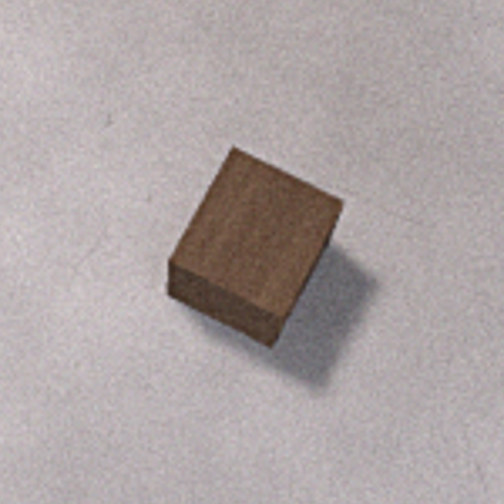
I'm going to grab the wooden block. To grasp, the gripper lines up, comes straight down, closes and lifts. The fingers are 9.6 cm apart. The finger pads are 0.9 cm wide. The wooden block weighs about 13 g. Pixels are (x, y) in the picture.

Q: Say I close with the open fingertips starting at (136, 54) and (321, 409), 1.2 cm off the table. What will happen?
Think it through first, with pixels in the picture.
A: Way in: clear.
The fingers overlap it by 1.2 cm from their tips.
Width at the pads: 3.6 cm
Once gripped, the pads press on it about 10° from head-on.
Weight: about 13 g
Center of mass: (252, 249), 0.4 cm horizontally from the middle of where it's gripped
The pads can hold that.
Answer: It's held firmly, and lifts cleanly.
